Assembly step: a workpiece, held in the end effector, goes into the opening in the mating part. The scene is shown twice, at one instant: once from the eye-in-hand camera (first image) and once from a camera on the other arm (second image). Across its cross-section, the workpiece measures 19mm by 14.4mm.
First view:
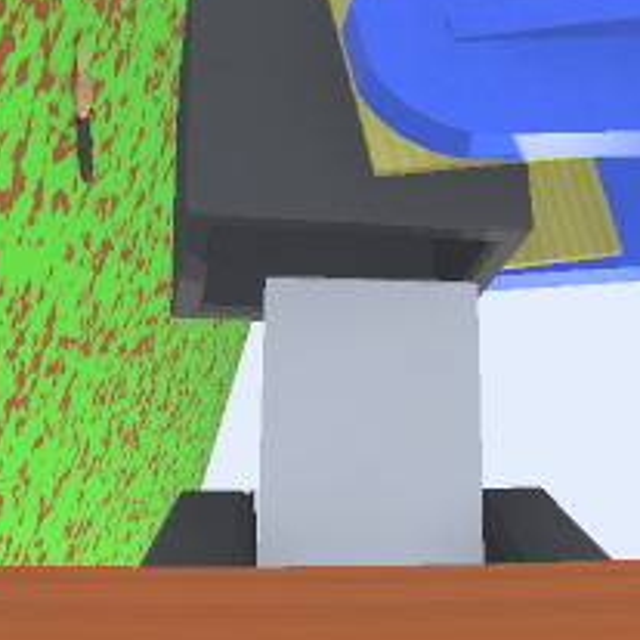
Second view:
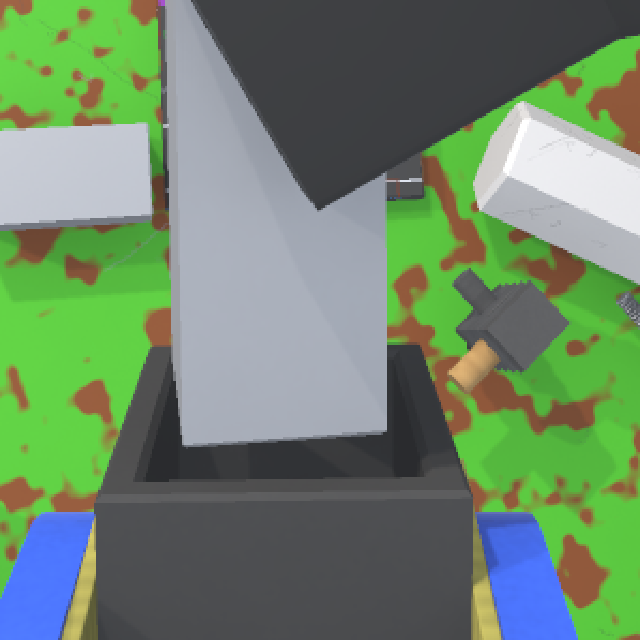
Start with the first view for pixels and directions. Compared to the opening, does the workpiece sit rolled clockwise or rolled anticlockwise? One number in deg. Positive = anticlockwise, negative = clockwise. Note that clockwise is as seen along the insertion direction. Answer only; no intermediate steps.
+8.0
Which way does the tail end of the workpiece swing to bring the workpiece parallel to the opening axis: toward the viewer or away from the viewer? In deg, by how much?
Away, 0.2°
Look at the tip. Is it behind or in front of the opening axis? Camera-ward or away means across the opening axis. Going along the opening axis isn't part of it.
Behind
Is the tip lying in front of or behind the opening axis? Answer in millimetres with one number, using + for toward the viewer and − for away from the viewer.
-1.8
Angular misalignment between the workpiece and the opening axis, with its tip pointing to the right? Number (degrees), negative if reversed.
+1.7
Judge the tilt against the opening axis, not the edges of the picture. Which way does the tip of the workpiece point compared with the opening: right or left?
Right
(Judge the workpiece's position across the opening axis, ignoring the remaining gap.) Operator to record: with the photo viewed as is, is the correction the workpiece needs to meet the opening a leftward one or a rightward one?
Leftward
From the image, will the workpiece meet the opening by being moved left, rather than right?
Yes
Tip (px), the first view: (366,306)
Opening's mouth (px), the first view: (337,278)
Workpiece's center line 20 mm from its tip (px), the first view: (365,513)
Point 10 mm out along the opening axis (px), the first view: (339,379)
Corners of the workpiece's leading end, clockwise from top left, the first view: (265,274), (477,280), (455,334), (267,329)
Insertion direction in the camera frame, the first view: [-0.01, -0.96, 0.28]
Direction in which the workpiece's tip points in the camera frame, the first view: [0.02, -0.96, 0.28]
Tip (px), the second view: (269,394)
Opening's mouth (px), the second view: (284,406)
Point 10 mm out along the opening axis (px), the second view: (284,287)
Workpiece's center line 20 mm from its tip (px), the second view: (266,141)
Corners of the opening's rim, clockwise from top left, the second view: (176,355), (393,352), (426,473), (142,477)
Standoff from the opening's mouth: 2.2 mm
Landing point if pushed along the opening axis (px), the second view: (269,421)
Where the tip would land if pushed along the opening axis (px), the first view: (366,284)
